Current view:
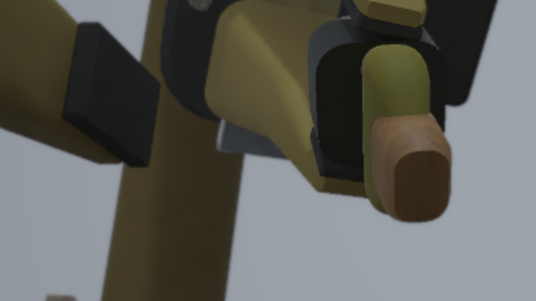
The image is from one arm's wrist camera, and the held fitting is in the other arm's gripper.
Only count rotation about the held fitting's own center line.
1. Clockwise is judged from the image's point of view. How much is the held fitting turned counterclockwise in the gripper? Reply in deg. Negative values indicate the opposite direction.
14
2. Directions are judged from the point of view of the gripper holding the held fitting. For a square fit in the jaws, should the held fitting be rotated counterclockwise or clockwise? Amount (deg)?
counterclockwise, 14°
